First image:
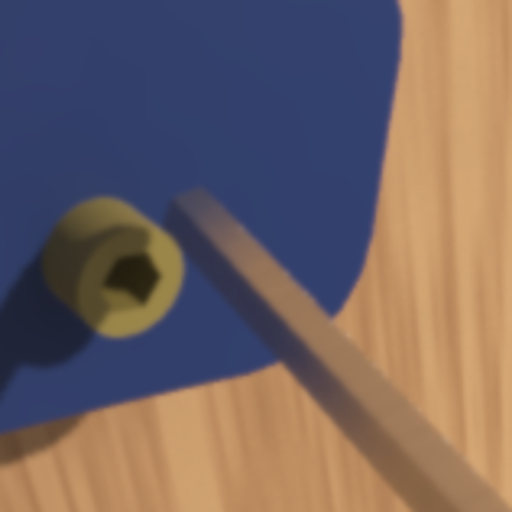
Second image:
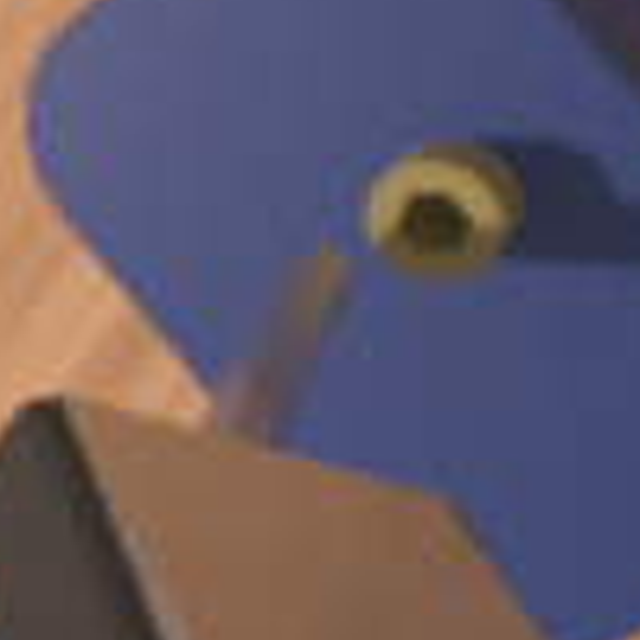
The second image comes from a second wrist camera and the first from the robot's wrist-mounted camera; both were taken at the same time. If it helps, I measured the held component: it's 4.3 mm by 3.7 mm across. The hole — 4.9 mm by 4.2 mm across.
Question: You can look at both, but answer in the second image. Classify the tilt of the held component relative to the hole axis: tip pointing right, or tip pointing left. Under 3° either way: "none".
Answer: left

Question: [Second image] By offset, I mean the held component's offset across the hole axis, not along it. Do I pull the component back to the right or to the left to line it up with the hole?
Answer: right

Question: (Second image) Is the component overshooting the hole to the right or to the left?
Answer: left

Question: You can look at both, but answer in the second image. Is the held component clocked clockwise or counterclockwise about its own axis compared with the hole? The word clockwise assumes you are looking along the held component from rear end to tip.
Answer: counterclockwise

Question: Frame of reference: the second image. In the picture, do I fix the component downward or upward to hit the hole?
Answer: Fix it upward in the picture.
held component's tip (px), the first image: (189, 214)
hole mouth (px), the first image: (131, 282)
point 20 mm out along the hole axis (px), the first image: (278, 407)
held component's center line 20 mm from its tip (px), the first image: (325, 361)
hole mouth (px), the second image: (433, 222)
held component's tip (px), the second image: (318, 272)
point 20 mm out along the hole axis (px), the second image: (357, 311)
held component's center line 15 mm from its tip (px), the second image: (282, 348)
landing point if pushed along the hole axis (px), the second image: (335, 254)
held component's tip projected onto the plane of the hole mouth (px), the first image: (159, 192)

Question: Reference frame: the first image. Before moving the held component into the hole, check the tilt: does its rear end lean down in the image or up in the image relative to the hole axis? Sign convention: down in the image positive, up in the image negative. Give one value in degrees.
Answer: +6.2
